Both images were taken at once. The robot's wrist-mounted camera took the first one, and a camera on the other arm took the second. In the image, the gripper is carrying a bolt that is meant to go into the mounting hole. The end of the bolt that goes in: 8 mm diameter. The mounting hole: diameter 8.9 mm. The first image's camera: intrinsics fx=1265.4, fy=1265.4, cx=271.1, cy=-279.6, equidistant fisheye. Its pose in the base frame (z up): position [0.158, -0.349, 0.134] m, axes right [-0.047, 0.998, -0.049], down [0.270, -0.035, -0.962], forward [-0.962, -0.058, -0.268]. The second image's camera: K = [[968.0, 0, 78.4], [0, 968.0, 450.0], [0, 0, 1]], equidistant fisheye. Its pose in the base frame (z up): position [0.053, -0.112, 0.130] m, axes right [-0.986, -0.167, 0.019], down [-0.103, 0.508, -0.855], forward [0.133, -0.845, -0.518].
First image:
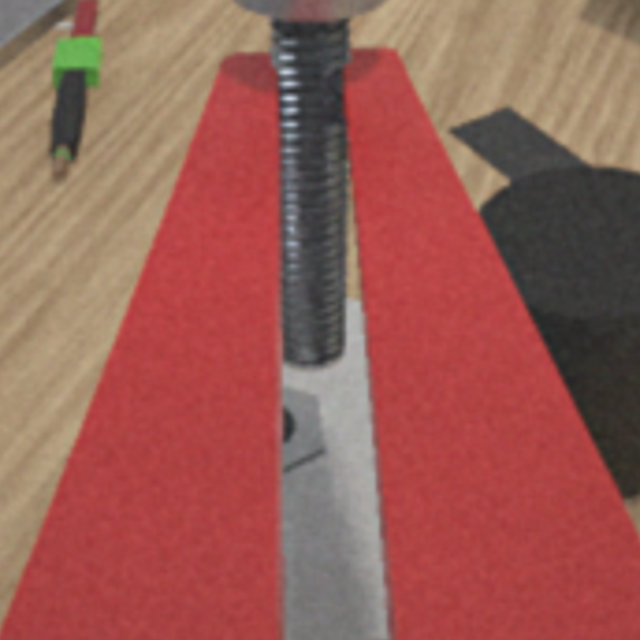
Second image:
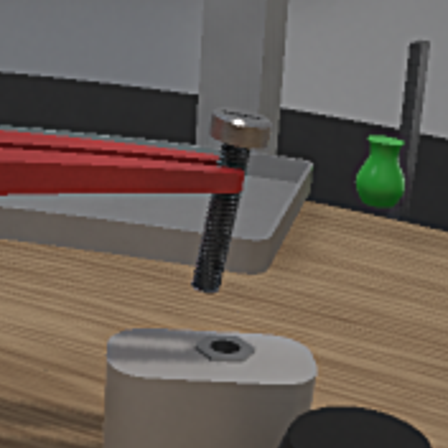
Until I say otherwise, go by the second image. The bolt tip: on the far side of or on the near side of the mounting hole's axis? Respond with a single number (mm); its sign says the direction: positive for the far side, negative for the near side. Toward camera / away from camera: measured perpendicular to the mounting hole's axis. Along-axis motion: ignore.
-6.8
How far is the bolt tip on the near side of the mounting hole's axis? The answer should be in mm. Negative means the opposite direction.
6.8
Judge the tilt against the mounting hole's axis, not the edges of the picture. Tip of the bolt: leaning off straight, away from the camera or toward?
Away
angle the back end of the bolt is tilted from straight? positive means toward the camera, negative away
+2°
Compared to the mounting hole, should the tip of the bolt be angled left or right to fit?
Right.
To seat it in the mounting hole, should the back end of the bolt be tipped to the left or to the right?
left
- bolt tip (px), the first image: (309, 351)
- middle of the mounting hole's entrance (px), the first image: (258, 425)
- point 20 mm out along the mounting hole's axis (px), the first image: (248, 308)
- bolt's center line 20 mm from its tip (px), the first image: (309, 193)
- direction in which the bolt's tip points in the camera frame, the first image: [0.01, 0.99, 0.14]
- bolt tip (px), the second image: (205, 288)
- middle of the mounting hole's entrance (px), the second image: (225, 346)
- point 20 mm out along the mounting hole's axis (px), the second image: (231, 280)
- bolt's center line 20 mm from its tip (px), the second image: (220, 218)
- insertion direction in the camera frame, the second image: [-0.02, 0.86, 0.52]
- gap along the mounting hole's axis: 19.7 mm
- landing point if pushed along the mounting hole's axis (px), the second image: (199, 354)
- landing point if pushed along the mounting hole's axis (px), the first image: (314, 467)
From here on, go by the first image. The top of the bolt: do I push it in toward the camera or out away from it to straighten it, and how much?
In toward the camera, 7 degrees
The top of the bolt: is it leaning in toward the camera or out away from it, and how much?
Out away from the camera, 7 degrees
